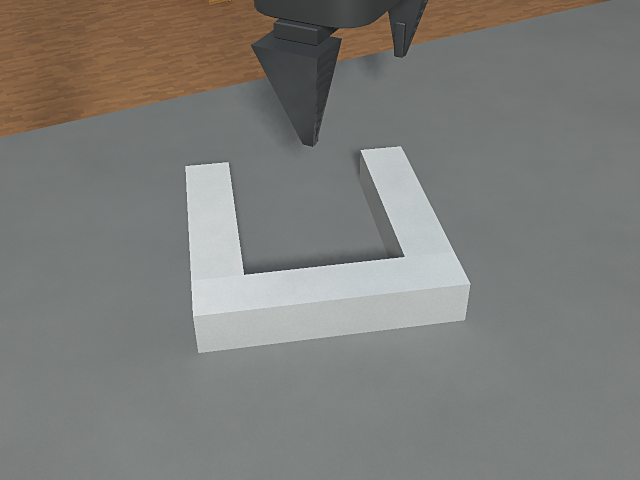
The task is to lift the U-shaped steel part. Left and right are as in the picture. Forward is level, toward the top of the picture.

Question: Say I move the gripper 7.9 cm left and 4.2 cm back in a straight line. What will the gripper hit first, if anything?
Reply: Nothing
